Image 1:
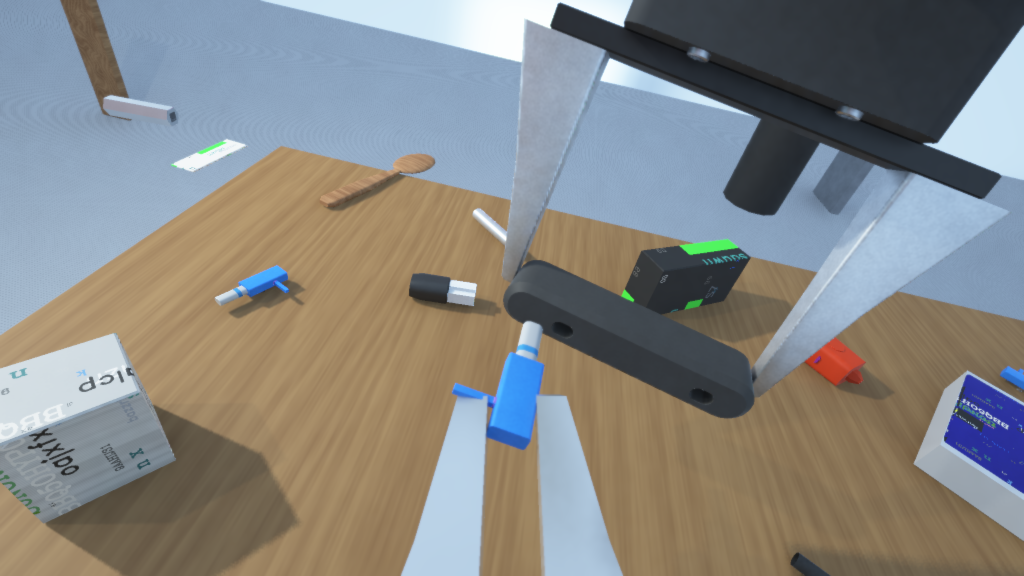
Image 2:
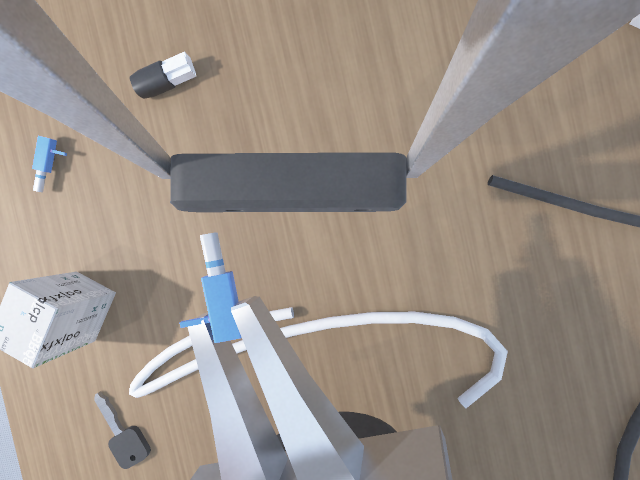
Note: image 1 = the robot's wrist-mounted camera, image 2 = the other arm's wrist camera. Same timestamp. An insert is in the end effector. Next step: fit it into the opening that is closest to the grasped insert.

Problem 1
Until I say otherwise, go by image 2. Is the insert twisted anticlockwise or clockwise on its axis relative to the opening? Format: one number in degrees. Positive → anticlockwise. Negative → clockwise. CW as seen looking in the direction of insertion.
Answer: -2
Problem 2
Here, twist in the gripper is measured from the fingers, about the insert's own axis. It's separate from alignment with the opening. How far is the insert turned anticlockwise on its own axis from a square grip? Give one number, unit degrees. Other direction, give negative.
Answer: -18
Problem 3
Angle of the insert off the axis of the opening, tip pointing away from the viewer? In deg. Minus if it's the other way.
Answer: -2
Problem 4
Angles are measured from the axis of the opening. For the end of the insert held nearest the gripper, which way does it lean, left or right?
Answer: right
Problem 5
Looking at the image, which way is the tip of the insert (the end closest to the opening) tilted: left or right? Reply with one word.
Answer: left
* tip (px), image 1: x=533, y=327
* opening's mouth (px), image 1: x=562, y=330
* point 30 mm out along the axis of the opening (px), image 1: x=530, y=404
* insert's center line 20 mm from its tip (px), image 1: x=519, y=386
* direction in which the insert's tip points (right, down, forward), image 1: [0.19, -0.62, 0.76]
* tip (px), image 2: x=208, y=233
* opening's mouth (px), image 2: x=234, y=210
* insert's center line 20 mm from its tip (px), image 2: x=221, y=295
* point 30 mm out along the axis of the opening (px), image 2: x=234, y=304
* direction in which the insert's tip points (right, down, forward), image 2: [-0.18, -0.98, -0.06]
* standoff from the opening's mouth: 7.5 mm
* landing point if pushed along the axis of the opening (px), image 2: x=208, y=209
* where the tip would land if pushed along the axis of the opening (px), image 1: x=540, y=312
